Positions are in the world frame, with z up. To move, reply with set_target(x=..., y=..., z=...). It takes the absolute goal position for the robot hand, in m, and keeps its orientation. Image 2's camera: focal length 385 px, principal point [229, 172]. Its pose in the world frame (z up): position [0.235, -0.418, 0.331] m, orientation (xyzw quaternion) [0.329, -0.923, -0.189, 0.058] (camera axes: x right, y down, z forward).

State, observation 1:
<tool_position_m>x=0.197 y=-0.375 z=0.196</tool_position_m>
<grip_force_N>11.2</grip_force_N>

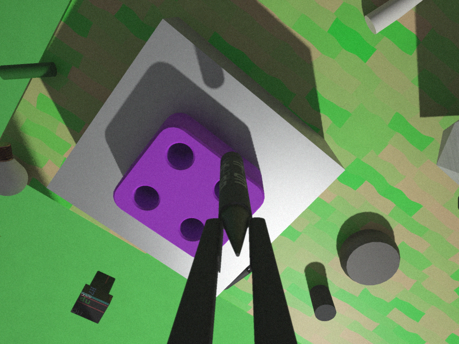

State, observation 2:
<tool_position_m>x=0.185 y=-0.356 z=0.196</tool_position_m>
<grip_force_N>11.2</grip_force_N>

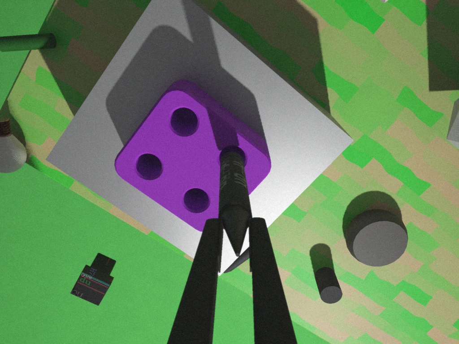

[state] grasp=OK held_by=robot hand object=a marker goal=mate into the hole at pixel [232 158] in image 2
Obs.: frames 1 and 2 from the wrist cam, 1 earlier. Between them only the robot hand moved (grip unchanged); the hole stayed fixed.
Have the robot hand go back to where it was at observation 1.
set_target(x=0.197, y=-0.375, z=0.196)
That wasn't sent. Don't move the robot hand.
set_target(x=0.185, y=-0.356, z=0.196)
